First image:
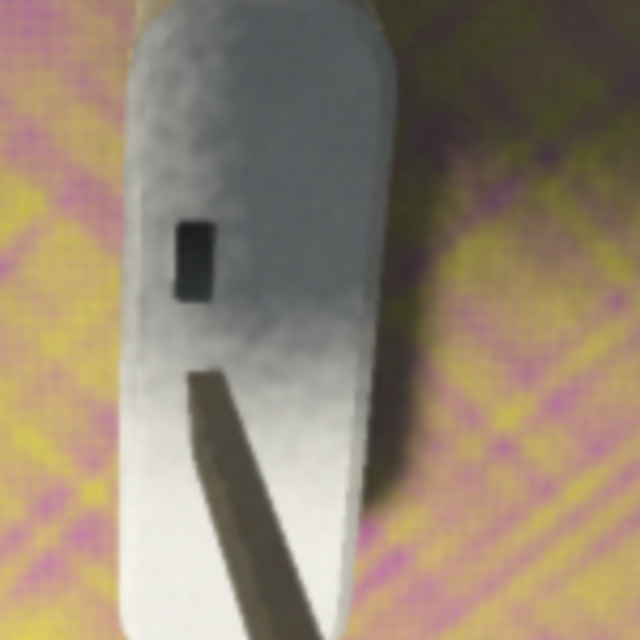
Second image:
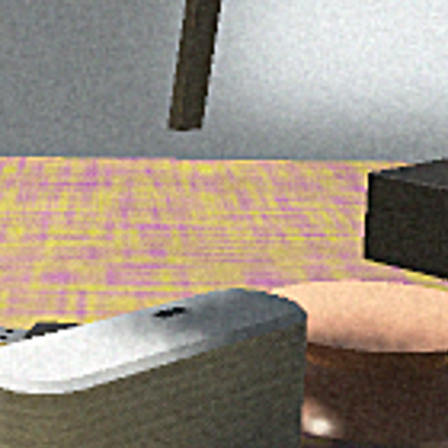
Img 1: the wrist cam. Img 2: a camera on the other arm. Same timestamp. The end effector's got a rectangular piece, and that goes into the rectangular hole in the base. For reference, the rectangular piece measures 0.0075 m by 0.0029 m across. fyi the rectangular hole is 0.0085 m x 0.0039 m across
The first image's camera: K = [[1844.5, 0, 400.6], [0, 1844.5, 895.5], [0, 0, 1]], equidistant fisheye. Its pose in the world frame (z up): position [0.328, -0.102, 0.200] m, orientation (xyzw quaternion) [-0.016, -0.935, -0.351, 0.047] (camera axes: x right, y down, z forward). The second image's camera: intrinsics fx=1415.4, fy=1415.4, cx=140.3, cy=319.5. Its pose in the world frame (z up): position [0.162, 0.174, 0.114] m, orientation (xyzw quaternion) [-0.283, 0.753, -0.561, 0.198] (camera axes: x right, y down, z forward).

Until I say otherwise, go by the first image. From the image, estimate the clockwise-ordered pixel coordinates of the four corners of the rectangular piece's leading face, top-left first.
(185, 372), (223, 368), (228, 455), (191, 459)

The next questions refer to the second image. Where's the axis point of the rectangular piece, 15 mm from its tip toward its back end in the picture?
(196, 50)

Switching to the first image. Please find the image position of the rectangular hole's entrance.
(195, 261)

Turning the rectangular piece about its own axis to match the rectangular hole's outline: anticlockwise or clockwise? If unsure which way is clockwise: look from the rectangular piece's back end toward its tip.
clockwise

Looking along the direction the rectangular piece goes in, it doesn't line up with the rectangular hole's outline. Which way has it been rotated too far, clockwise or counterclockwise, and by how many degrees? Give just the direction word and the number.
counterclockwise 5

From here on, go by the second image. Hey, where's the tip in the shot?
(184, 128)

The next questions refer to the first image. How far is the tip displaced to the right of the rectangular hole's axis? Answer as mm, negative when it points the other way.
1

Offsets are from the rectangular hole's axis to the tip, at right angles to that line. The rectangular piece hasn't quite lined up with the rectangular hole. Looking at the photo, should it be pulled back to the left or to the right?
It should be pulled back to the left.

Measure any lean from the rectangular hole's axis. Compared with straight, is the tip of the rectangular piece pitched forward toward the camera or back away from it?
The tip is pitched back away from the camera.

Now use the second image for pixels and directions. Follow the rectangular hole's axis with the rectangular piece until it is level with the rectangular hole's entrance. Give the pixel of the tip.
(179, 311)

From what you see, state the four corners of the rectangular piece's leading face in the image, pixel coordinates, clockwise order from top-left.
(166, 128), (191, 125), (202, 128), (178, 131)

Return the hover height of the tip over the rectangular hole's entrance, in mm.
37 mm

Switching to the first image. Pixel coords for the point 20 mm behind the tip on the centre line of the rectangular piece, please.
(246, 530)

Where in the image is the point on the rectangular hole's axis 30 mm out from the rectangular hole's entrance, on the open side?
(196, 394)

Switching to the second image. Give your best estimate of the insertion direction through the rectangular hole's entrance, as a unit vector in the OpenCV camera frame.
[-0.02, 0.96, 0.29]

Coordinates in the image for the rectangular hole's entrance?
(171, 312)

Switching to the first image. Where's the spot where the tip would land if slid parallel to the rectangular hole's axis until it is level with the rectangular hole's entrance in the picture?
(203, 247)

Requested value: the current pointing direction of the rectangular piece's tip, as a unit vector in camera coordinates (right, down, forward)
[-0.22, -0.62, 0.76]

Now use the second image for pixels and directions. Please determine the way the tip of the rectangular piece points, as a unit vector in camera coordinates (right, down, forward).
[-0.14, 0.93, 0.34]

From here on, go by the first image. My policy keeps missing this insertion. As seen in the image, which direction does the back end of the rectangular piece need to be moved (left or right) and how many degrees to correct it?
Left, 7 degrees

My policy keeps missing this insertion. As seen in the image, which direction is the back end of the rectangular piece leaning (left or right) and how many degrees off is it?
Right, 7 degrees

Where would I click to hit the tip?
(207, 414)

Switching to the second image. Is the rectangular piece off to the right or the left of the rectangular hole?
It's off to the right.

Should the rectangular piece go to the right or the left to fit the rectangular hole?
It should go to the left.
